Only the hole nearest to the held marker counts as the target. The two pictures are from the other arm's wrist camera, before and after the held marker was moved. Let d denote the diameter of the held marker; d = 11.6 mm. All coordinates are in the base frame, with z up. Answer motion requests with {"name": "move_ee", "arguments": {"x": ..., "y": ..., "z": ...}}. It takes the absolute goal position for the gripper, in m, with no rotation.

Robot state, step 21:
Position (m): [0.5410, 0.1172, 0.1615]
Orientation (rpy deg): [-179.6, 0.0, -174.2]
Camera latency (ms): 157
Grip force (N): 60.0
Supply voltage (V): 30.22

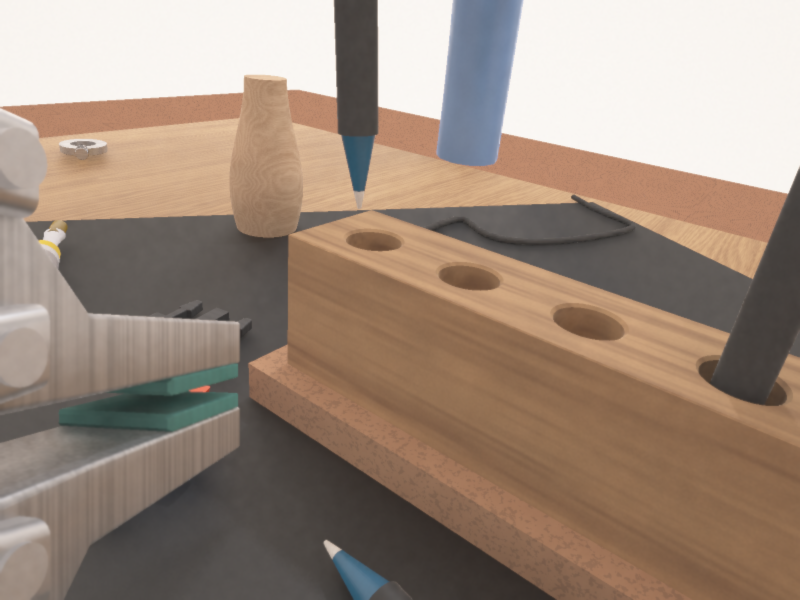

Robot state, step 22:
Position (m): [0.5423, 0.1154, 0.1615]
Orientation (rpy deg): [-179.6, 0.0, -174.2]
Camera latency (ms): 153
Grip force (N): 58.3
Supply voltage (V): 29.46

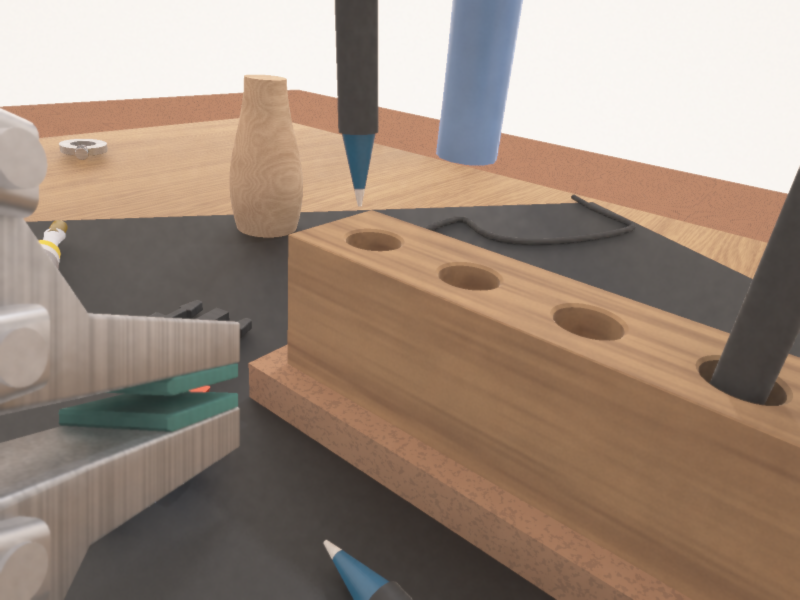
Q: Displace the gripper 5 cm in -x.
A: {"name": "move_ee", "arguments": {"x": 0.4923, "y": 0.1154, "z": 0.1615}}
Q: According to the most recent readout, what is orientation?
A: [-179.6, 0.0, -174.2]
